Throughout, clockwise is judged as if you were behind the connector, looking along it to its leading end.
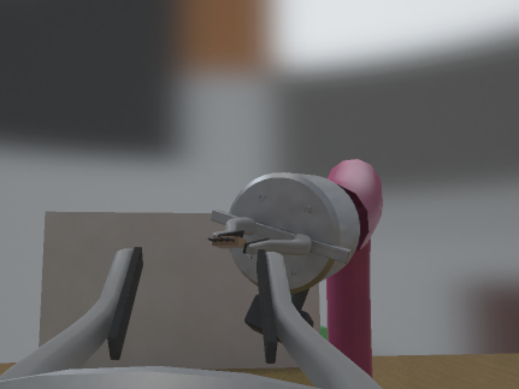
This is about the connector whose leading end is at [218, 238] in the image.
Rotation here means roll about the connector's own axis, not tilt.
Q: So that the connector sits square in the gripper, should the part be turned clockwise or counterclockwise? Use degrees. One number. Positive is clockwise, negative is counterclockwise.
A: -19

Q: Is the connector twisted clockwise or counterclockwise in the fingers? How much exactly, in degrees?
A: clockwise, 19 degrees
